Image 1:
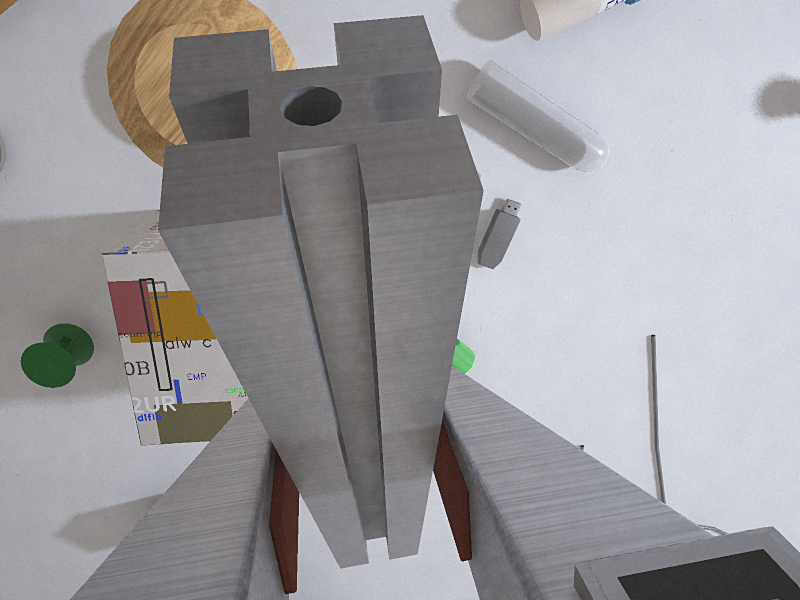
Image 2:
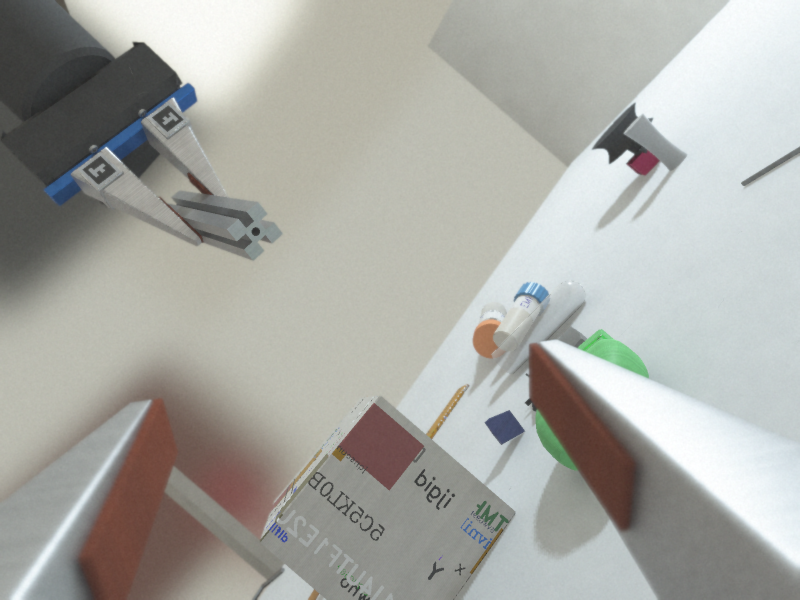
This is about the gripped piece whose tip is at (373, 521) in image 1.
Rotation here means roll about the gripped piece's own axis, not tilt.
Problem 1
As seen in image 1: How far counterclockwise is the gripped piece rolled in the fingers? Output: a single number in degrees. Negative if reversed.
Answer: 0
